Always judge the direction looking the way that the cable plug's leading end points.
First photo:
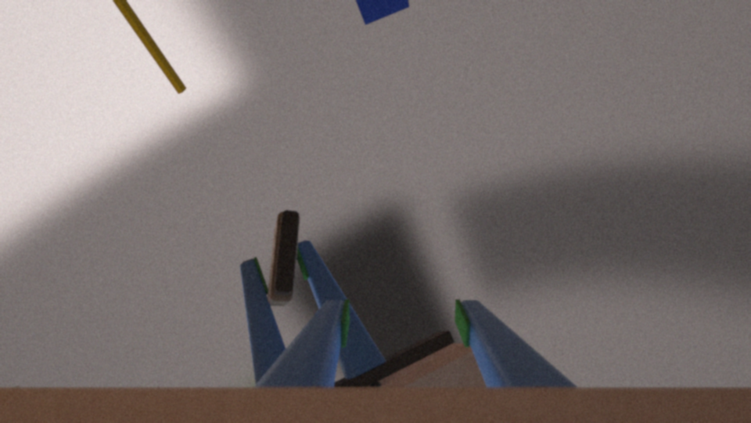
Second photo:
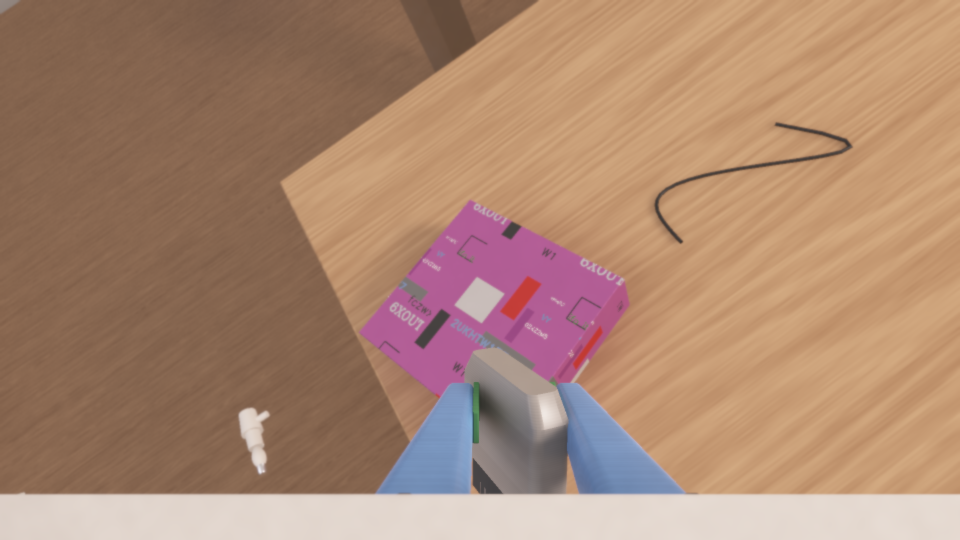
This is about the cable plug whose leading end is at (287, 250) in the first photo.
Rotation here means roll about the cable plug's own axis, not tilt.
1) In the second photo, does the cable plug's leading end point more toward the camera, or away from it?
Away
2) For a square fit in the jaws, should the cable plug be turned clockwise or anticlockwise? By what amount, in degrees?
24.9° clockwise
